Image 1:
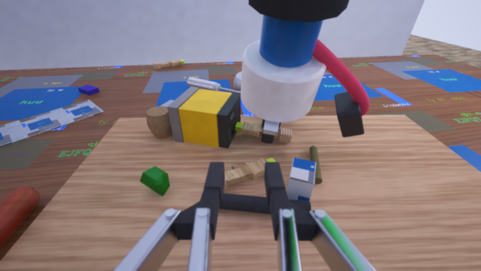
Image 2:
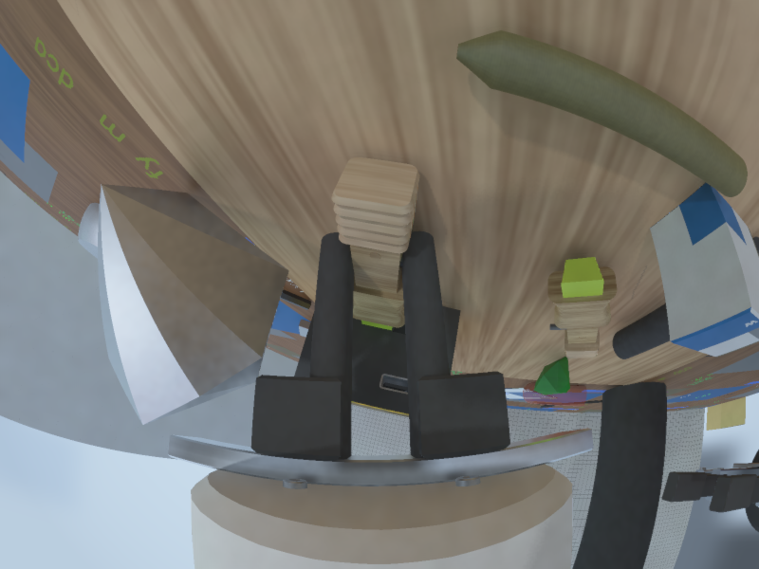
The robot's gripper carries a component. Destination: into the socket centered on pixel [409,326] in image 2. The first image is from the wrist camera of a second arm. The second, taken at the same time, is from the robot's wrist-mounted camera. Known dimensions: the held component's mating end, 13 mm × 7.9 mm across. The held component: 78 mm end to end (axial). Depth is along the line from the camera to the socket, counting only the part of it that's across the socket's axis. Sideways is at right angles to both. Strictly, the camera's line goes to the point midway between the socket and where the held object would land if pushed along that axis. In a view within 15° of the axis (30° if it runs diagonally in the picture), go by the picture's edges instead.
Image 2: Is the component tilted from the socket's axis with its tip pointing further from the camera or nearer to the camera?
Nearer
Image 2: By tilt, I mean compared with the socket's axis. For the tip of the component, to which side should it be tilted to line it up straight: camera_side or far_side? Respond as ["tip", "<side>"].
["tip", "far_side"]
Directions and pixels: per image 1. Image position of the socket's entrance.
(232, 131)
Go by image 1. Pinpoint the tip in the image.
(236, 126)
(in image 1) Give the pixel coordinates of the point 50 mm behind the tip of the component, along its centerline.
(271, 132)
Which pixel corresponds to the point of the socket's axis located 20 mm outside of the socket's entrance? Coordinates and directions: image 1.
(246, 134)
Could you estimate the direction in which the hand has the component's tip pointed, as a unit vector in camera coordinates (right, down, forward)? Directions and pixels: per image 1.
[-0.98, -0.18, 0.10]
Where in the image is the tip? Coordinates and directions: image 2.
(378, 319)
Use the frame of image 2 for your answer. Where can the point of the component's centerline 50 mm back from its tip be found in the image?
(378, 253)
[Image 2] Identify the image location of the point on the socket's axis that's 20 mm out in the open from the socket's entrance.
(417, 312)
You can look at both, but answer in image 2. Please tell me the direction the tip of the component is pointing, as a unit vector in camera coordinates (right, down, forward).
[0.00, 0.50, 0.86]
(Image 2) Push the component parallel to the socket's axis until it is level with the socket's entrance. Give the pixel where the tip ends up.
(378, 319)
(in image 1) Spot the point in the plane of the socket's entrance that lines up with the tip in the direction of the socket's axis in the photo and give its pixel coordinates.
(235, 126)
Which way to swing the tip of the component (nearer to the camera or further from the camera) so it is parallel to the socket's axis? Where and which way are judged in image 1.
Further
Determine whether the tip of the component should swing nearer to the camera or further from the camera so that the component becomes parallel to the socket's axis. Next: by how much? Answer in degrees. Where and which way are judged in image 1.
Further, 6 degrees
